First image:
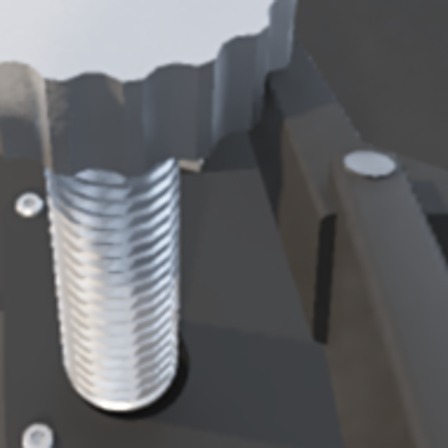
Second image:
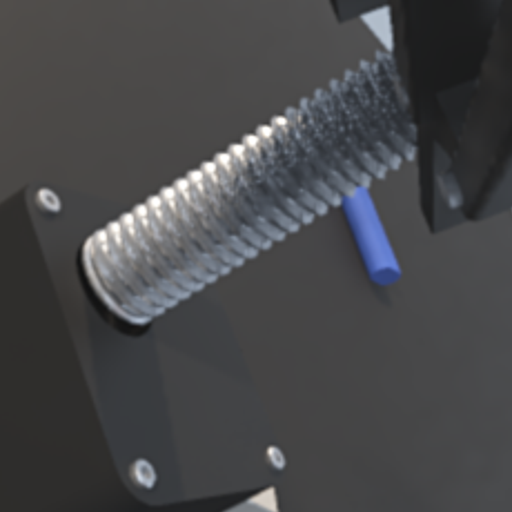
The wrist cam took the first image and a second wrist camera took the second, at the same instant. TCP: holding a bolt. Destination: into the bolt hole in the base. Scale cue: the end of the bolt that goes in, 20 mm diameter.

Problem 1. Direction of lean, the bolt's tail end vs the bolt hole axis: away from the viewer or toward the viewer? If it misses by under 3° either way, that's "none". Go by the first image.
none

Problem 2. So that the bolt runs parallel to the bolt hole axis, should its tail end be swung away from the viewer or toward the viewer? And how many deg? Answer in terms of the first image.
toward, 1°

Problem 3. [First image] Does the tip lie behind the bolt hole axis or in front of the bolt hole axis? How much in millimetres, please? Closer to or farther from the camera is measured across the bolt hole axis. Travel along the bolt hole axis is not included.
behind, 0.2 mm

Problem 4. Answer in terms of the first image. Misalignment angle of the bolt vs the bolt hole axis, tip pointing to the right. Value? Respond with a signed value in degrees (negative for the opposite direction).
1

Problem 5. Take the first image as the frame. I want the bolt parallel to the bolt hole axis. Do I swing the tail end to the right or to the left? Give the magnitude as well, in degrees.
right, 1°

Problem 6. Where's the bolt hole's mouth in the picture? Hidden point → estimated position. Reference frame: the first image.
[129, 361]

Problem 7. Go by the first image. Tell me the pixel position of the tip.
[121, 358]

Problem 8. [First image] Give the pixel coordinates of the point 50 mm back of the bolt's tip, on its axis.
[112, 166]

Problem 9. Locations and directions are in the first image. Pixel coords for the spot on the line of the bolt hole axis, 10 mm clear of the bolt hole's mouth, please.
[129, 329]

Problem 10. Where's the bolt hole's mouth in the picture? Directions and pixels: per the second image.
[115, 288]

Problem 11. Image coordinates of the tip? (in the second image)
[116, 280]

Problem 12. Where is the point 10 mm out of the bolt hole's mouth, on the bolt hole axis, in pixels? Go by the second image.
[155, 263]

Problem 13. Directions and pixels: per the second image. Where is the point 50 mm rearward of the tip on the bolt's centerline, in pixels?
[329, 147]

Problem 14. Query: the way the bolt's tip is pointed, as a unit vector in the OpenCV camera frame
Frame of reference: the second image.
[-0.83, 0.50, 0.24]

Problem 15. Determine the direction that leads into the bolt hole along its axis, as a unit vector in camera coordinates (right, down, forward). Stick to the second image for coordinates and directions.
[-0.83, 0.48, 0.26]

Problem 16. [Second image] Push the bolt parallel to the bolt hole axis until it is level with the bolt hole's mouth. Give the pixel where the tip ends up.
[114, 281]

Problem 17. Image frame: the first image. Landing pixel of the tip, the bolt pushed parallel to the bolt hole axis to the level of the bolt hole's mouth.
[121, 360]

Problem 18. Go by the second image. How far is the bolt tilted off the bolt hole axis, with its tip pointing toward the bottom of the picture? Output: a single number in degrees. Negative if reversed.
1
